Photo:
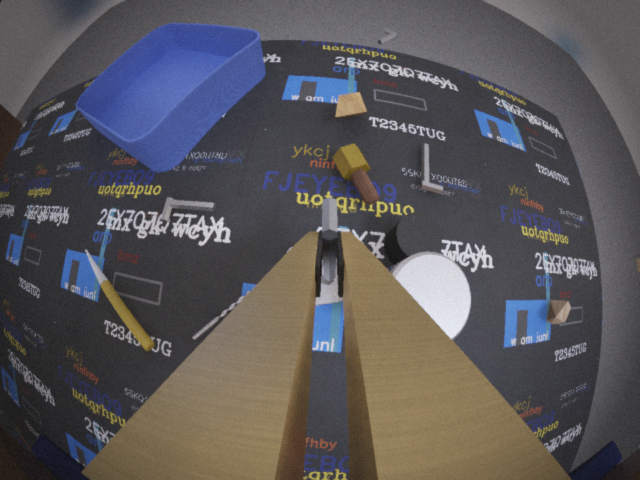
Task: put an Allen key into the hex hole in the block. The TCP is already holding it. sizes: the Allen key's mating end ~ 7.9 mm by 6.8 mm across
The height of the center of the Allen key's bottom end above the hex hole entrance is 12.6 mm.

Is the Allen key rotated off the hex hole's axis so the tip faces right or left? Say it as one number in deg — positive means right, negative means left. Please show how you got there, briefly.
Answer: Tip at (329, 275)
30 mm back along its center line: (329, 246)
If it were straight, that would be at (333, 267)
The difference has a component of 3.6 px left
At about 2.06 px/mm, that's 3.6 / 2.06 = 1.7 mm
Its upper end leans asin(1.7 / 30) = 3° that way, so its tip points right
Answer: 3

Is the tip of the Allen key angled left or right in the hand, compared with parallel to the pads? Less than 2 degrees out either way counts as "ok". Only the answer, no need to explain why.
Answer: ok

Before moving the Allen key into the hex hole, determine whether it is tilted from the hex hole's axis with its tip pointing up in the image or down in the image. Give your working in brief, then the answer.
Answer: Tip at (329, 275)
30 mm back along its center line: (329, 246)
If it were straight, that would be at (333, 267)
The difference has a component of 21.7 px up in the image
At about 2.02 px/mm, that's 21.7 / 2.02 = 10.7 mm
Its upper end leans asin(10.7 / 30) = 21° that way, so its tip points down in the image
Answer: down
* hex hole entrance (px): (327, 278)
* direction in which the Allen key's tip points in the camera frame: [0.02, 0.58, 0.81]
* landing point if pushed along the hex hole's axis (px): (328, 278)
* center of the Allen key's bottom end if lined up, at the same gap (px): (329, 276)
